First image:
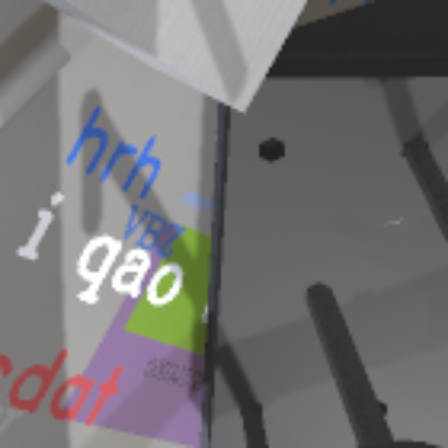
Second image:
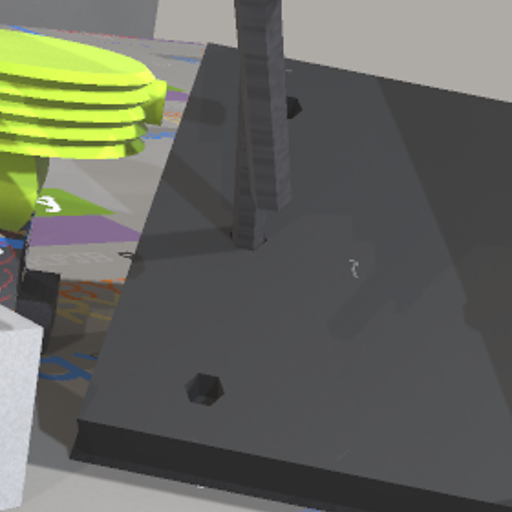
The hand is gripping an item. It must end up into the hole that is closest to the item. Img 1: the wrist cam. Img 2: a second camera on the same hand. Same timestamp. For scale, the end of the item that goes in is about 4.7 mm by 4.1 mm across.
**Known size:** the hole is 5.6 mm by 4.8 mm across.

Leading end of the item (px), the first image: (318, 293)
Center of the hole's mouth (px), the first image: (272, 149)
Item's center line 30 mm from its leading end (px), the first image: (359, 400)
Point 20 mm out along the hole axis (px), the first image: (287, 203)
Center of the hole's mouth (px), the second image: (204, 389)
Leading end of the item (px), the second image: (271, 198)
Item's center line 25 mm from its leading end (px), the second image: (258, 23)
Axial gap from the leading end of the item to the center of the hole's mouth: 38 mm
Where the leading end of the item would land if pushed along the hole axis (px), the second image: (257, 380)
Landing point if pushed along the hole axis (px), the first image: (285, 179)
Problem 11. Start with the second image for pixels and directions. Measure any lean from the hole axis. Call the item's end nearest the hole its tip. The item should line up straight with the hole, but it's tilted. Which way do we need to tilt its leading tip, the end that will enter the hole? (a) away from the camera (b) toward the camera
a
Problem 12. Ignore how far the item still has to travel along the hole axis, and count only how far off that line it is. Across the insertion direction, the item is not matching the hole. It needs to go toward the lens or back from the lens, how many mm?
Toward the lens, 2 mm.
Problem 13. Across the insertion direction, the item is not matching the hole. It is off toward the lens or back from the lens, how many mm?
Back from the lens, 2 mm.
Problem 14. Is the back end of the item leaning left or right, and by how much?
Left, 5.8°
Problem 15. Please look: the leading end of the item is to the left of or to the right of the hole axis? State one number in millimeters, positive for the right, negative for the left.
+7
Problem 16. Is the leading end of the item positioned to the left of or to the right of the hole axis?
Right
